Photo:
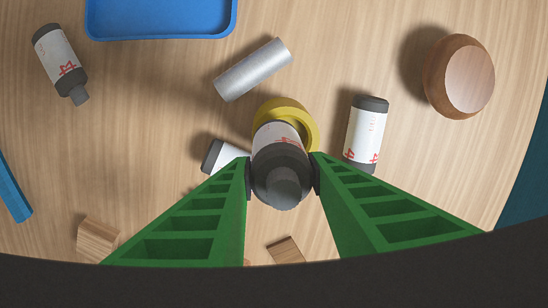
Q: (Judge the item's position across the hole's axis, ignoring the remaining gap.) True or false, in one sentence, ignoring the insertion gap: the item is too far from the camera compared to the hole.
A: False, it is not too far from the camera.
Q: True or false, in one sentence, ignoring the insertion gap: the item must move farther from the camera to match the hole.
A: True, it must move farther from the camera.
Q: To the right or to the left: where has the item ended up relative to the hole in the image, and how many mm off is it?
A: To the left, 5.8 mm
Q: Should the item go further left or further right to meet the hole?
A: right
